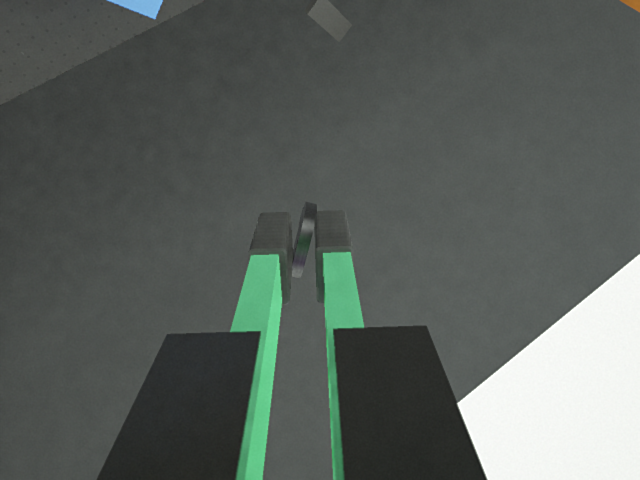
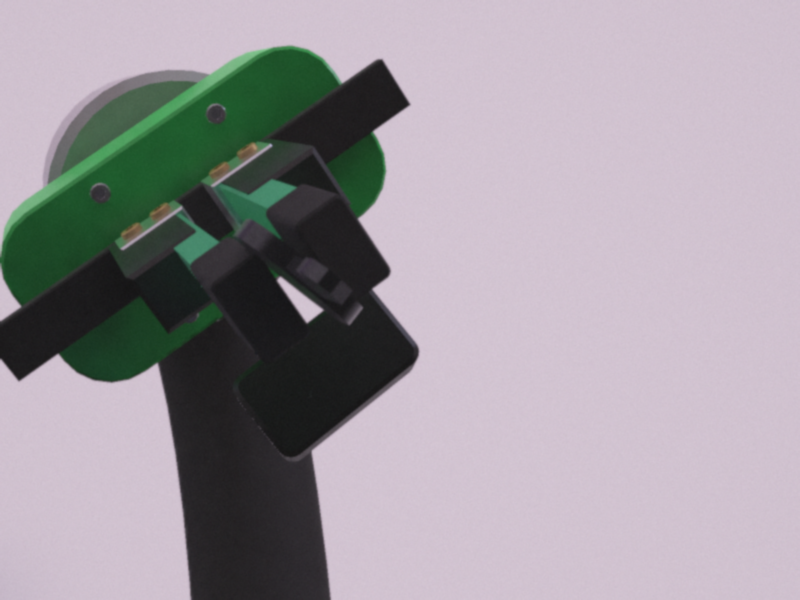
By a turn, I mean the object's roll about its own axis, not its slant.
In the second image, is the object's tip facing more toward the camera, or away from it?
Toward

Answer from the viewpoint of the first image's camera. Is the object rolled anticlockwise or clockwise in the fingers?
Clockwise
